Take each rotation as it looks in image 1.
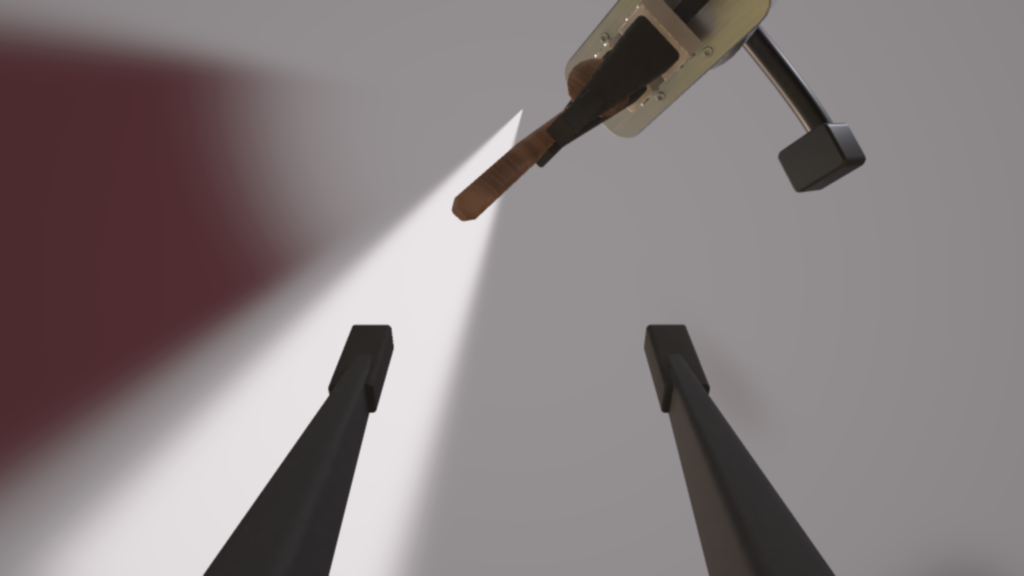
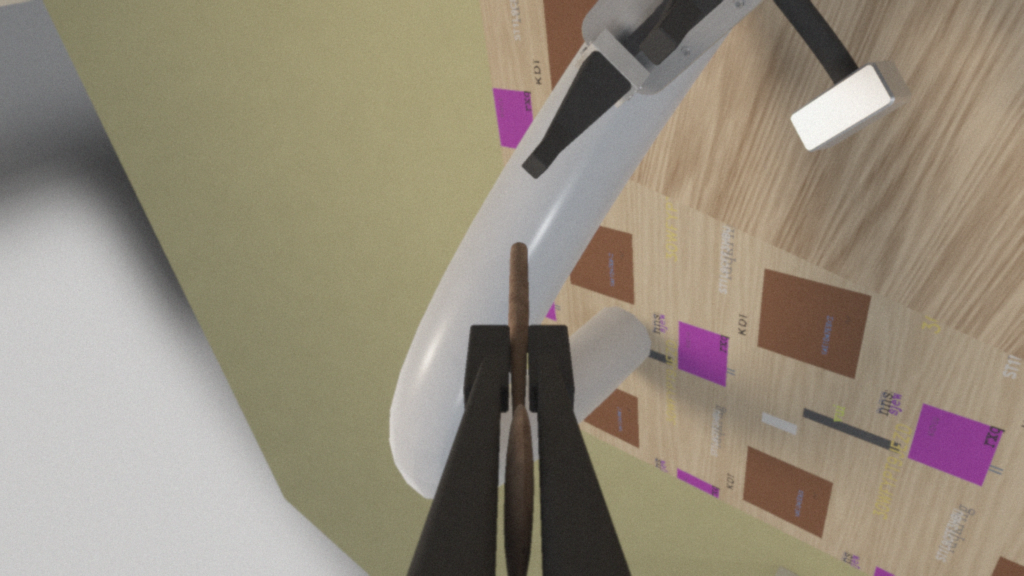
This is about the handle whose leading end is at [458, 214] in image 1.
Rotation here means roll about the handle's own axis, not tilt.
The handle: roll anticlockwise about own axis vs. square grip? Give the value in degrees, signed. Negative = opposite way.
4
